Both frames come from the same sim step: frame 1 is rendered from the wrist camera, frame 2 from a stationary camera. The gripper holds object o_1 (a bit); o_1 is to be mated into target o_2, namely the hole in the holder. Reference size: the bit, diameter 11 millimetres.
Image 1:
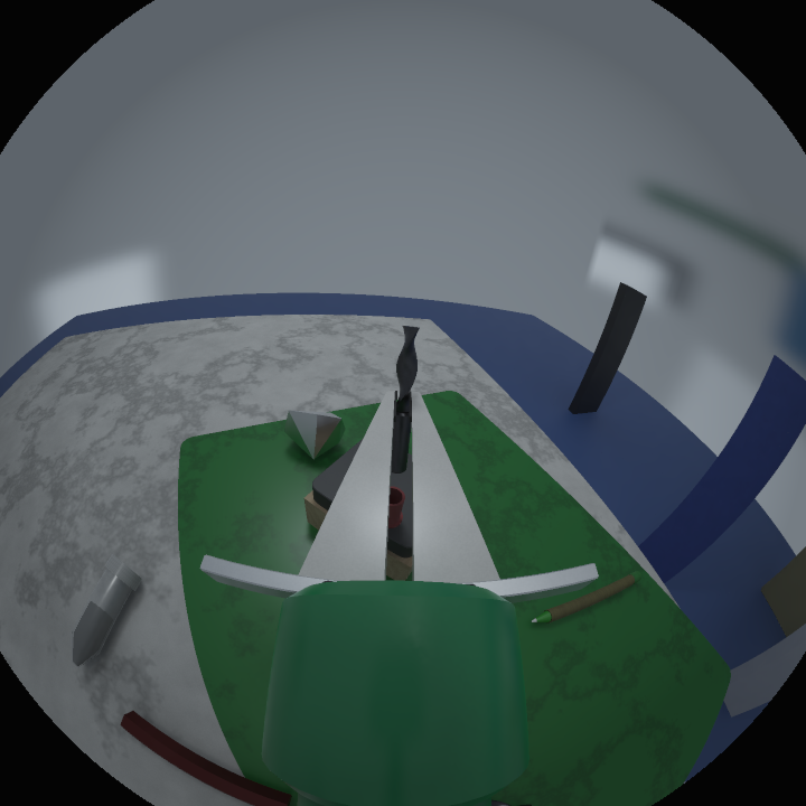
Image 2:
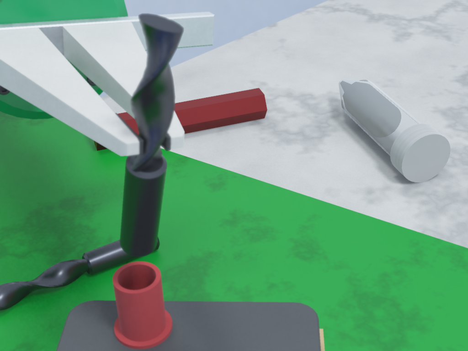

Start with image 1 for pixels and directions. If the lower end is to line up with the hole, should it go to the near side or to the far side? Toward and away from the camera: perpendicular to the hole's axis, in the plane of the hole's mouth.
Near side

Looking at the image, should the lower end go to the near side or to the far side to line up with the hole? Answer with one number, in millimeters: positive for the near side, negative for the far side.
6

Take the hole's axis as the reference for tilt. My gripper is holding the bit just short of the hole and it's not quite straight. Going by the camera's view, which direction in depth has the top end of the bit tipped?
Away from the camera

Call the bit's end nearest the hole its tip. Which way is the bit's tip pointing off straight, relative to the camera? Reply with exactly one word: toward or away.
toward

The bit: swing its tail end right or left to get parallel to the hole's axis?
Right

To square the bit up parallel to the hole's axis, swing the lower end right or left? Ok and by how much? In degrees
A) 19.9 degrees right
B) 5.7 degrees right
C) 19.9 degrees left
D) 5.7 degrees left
D
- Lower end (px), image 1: x=396, y=469
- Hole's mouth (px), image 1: x=392, y=495
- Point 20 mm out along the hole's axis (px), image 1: x=397, y=474
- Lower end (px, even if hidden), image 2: x=138, y=244
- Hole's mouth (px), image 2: x=136, y=276
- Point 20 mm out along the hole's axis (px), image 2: x=130, y=226
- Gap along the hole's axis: 17 mm
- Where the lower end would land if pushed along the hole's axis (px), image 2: x=143, y=287
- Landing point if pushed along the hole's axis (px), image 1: x=392, y=488
